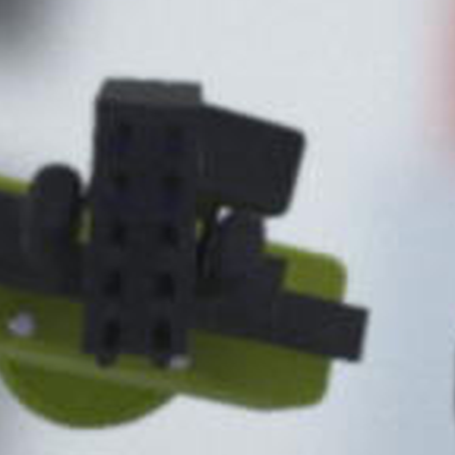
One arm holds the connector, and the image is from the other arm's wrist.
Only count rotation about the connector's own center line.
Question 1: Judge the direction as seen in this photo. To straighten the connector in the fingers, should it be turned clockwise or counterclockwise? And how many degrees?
Clockwise, 12°
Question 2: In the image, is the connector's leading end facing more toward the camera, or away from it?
Toward
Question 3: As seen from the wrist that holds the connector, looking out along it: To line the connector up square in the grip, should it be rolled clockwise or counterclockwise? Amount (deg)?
Counterclockwise, 12°
